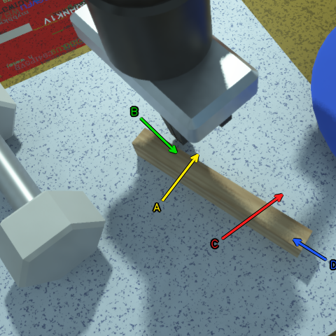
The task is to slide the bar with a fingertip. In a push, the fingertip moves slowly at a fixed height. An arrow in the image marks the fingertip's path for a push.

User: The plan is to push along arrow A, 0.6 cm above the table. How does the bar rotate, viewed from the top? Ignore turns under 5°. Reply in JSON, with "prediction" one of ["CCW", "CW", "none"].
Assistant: {"prediction": "CW"}
